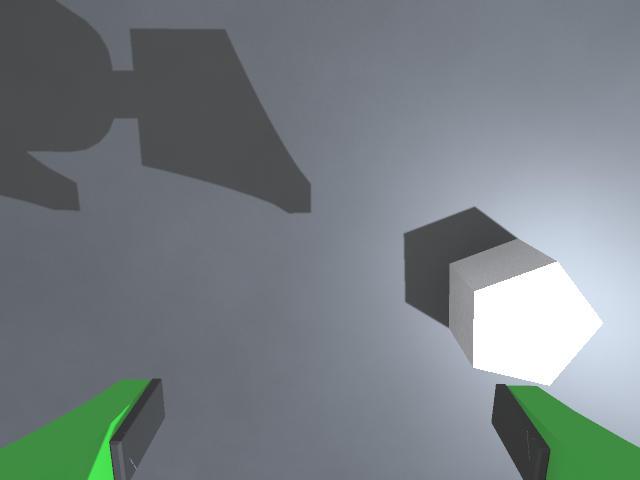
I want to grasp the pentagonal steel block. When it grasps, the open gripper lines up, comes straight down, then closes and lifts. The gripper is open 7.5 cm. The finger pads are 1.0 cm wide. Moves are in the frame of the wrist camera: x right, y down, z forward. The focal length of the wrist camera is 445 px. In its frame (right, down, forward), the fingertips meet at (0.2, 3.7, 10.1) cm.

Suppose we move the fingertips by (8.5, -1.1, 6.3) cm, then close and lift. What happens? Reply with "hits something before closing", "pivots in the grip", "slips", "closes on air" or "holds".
holds
